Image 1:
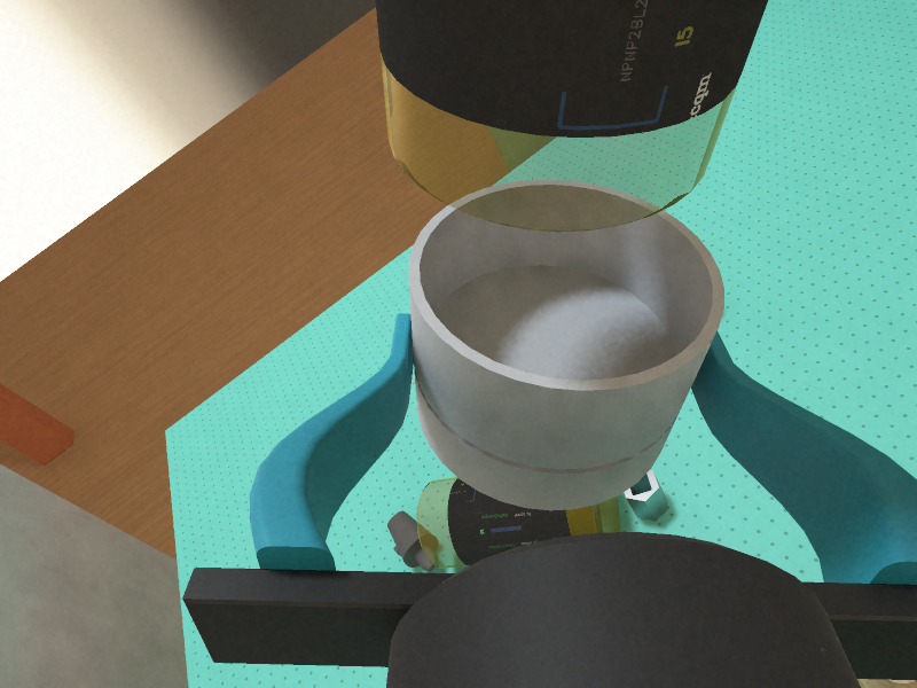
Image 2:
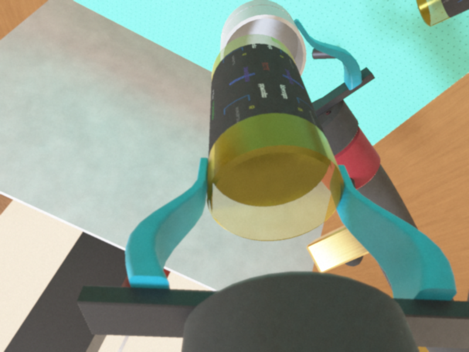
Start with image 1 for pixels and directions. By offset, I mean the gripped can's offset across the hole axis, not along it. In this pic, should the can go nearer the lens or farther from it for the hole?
Nearer
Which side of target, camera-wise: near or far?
Far.
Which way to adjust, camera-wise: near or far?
Near.
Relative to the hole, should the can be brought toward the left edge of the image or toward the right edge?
It should be brought toward the right edge.
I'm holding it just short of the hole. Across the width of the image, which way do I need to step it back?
To the right.
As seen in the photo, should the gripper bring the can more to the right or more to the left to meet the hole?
It should bring it more to the right.
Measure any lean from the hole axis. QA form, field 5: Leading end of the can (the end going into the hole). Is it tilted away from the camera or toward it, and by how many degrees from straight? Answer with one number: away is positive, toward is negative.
2°
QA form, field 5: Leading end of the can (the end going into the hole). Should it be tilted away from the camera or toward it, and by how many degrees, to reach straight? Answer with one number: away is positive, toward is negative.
-2°
